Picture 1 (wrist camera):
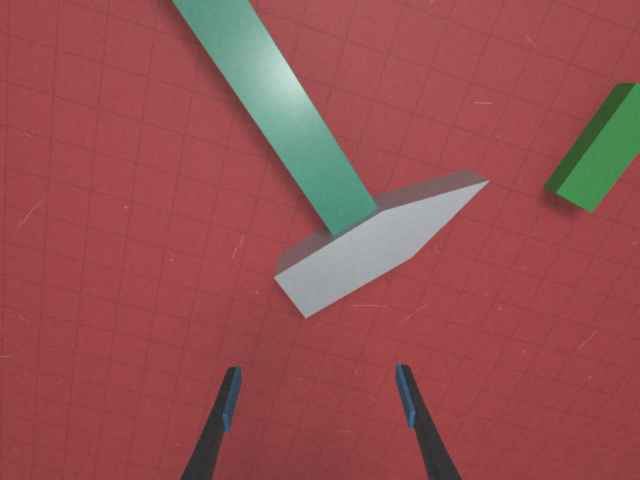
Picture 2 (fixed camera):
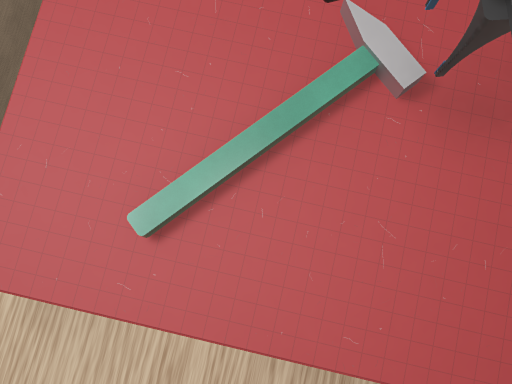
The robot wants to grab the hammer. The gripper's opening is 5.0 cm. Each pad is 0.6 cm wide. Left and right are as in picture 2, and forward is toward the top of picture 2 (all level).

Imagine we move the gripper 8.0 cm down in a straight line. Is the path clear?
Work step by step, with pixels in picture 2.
Path of the gripper's tip: [433, 40] to [403, 81]
Height above the table: 7.2 cm to -0.8 cm
After 7.2 cm, a finger hits the table at [398, 51].
Answer: No.
